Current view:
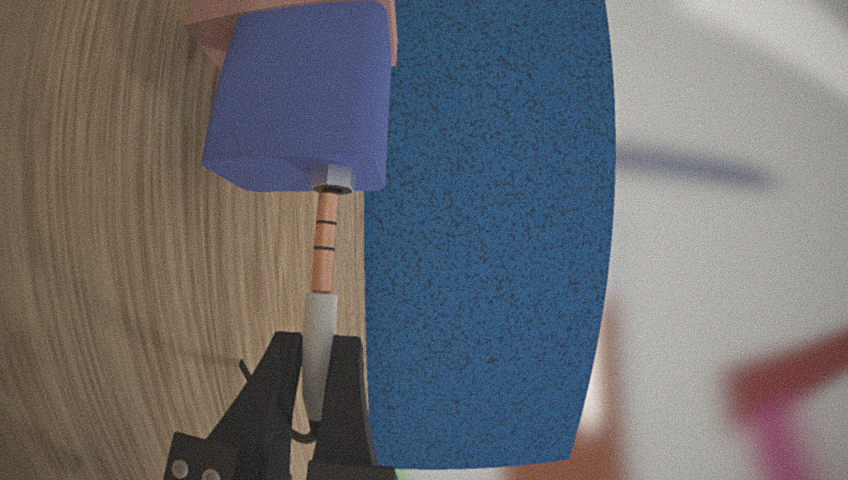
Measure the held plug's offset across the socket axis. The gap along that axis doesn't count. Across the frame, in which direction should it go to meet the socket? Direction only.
right
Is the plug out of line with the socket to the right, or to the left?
left
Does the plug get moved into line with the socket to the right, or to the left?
right
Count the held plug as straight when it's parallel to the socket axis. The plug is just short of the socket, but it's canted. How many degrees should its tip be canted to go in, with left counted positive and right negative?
+2°
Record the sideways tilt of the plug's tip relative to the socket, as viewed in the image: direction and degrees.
Right, 2°
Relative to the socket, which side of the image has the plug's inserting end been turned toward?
Right
